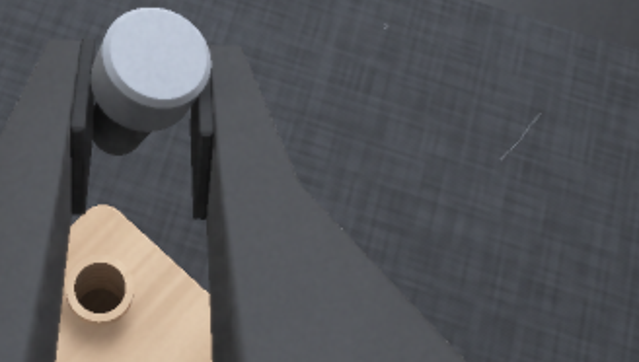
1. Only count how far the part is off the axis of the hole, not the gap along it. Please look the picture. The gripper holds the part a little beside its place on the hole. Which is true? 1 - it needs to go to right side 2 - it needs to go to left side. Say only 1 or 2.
2
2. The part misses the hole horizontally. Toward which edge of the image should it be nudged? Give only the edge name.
left
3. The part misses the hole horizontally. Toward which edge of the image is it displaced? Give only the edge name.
right
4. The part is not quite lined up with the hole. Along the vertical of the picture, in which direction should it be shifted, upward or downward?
Downward
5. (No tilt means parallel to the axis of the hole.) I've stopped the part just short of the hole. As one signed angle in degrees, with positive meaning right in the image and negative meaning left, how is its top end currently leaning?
11°
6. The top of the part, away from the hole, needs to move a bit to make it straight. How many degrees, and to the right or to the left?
11° to the left
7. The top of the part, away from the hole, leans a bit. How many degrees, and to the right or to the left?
11° to the right
